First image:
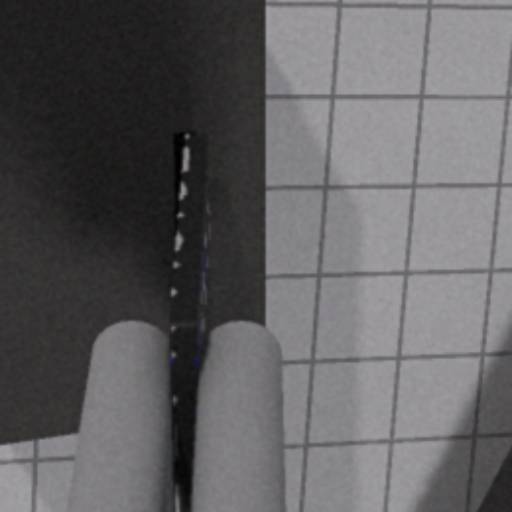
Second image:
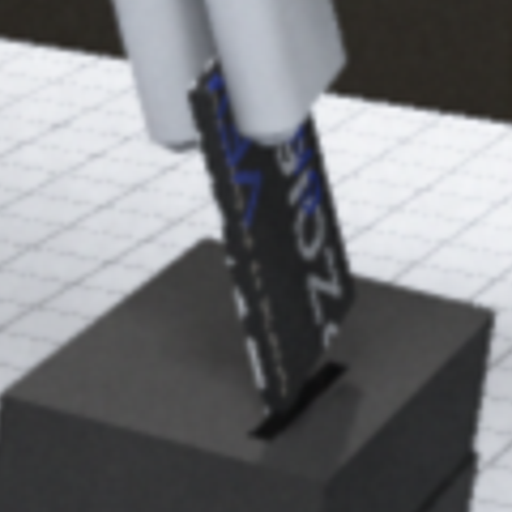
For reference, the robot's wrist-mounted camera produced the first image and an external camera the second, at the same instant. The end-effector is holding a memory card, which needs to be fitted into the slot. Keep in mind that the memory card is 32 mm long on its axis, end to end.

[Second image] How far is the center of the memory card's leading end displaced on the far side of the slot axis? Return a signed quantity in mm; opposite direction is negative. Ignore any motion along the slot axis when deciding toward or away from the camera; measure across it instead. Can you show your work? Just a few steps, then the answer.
The second image: leading end at (313, 355), slot at (300, 400)
The first image: leading end at (198, 245), slot at (186, 249)
Let g be the gap along the axis, d the offset away from the second image's camera, and s the offset to the right in the second image
s ≈ 0.6 mm
In the second image it looks 4.3 mm out along the axis: 0.94 g + 0.35 d = 4.3
In the first image it looks 0.5 mm out along the axis: 0.44 g - 0.84 d + 0.32 s = 0.5
Solving: g = 3.9 mm, d = 1.7 mm
Answer: 1.7
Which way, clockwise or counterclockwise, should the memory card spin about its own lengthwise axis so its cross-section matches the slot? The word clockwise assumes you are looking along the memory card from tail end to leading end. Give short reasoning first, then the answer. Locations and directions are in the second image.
Across its leading end, its midline runs from (302, 356) to (323, 354)
Matched to the slot, that would run from (302, 355) to (323, 354)
So it's rolled about 2° counterclockwise
Answer: Clockwise
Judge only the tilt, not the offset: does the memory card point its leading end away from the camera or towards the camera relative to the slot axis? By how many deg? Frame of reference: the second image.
Away, 5°
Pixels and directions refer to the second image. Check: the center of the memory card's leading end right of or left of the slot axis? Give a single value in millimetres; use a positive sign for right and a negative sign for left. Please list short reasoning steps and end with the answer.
Leading end at (313, 355), slot at (300, 400)
Gap along the axis ≈ 4.0 mm
Pushed straight in, it lands at (307, 394)
Its miss has a component of 6.0 px right
Scale that way ≈ 10.76 px/mm
Offset = 6.0 / 10.76 = 0.6 mm
Answer: 0.6
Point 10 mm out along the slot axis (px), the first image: (216, 285)
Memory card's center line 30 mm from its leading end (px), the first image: (186, 439)
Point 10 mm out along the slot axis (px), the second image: (315, 299)
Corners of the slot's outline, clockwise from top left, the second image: (246, 435), (327, 360), (351, 366), (271, 442)
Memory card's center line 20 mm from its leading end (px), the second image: (265, 159)
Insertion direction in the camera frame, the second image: [-0.12, 0.97, 0.21]
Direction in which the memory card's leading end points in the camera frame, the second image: [0.24, 0.94, 0.24]
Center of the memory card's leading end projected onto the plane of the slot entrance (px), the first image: (187, 232)
